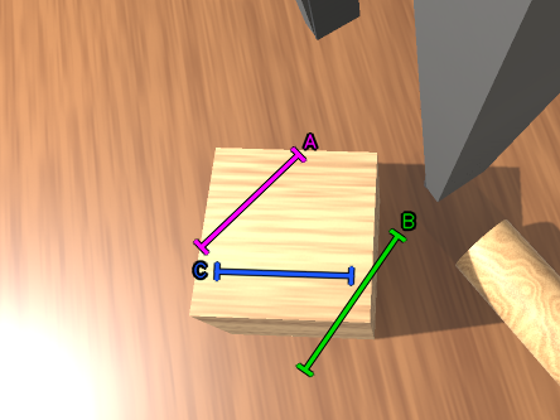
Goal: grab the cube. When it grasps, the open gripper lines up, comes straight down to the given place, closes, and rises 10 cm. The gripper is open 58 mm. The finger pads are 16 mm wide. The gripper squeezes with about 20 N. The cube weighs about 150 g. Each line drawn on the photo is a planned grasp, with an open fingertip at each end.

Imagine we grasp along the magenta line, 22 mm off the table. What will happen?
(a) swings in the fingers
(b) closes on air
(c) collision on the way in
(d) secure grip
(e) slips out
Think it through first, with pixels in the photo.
Open fingertips: [201, 247] and [298, 154]
Way in: clear.
The fingers overlap it by 41 mm from their tips.
They meet a corner or a slope.
That's too steep for friction to hold.
Answer: e
